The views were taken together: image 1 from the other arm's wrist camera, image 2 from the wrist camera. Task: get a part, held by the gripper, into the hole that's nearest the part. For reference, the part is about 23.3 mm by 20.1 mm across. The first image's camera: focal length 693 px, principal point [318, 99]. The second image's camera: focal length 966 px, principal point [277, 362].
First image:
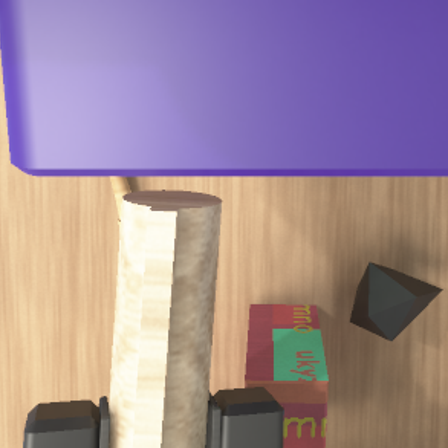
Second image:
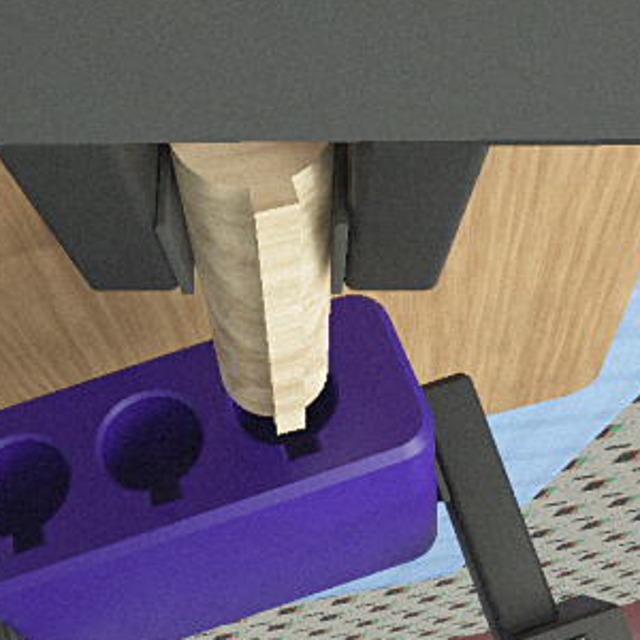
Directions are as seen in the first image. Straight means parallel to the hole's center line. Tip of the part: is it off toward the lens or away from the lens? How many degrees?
Away from the lens, 8°

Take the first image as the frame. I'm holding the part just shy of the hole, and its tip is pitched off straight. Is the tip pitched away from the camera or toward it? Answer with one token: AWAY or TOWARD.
AWAY

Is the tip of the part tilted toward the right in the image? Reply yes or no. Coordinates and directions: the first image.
yes

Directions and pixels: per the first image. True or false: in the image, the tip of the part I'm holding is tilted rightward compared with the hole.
True

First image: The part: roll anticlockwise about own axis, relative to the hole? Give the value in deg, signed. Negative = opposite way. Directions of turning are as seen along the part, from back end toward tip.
-3
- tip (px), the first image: [173, 198]
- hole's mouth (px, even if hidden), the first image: [170, 148]
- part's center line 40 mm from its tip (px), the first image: [160, 390]
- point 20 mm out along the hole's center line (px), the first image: [174, 241]
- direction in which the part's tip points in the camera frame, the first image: [0.07, -1.00, -0.03]
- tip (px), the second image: [274, 366]
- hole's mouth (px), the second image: [282, 394]
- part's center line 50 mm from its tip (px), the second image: [260, 224]
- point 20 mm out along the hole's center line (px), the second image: [266, 340]
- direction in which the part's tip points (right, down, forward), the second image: [0.04, 0.40, 0.91]
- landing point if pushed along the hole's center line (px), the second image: [282, 394]
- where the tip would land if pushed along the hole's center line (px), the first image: [170, 148]

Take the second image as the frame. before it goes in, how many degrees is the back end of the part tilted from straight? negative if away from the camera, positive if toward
+9°

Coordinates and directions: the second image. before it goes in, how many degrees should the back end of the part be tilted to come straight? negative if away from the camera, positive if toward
-9°
